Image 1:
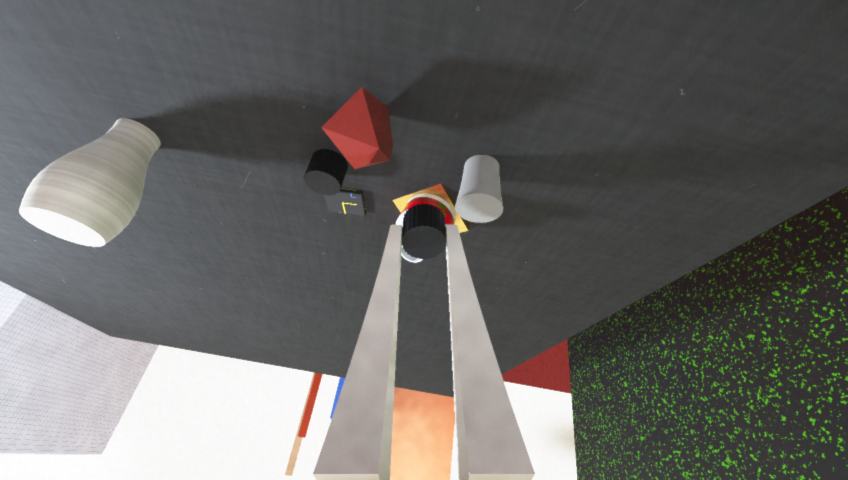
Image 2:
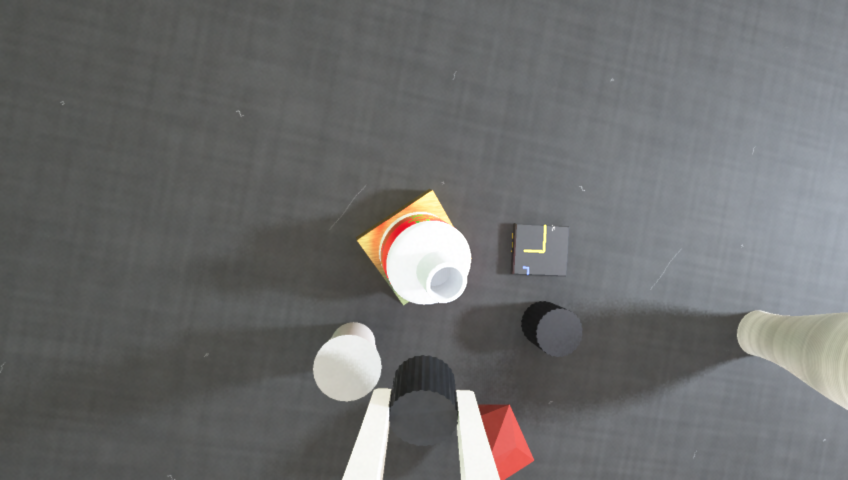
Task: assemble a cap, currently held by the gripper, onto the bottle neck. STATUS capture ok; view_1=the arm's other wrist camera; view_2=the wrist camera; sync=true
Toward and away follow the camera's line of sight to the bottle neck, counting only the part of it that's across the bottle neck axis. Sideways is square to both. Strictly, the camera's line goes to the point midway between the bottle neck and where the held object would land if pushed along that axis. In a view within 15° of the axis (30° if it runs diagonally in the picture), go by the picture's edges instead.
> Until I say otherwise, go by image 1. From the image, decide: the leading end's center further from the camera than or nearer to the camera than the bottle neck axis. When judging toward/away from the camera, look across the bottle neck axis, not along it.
nearer

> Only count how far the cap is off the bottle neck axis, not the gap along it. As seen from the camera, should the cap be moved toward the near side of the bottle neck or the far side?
far

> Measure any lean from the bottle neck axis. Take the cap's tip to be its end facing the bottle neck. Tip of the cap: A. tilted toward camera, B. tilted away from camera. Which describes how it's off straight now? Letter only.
B

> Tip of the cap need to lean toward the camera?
Yes

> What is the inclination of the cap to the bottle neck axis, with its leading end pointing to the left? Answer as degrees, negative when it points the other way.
+16

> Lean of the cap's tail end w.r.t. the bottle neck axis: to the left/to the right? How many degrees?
16° right
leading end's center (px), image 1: (423, 220)
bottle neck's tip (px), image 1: (411, 253)
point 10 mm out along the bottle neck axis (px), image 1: (405, 264)
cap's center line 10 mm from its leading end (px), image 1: (423, 232)
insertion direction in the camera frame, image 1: [0.30, -0.64, 0.70]
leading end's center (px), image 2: (424, 381)
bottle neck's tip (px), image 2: (446, 283)
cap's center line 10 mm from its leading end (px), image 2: (423, 401)
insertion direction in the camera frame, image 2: [-0.29, -0.28, 0.91]
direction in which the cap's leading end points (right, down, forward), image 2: [0.02, -0.31, 0.95]
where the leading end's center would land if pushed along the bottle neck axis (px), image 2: (418, 368)
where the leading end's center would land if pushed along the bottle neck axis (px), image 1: (428, 212)
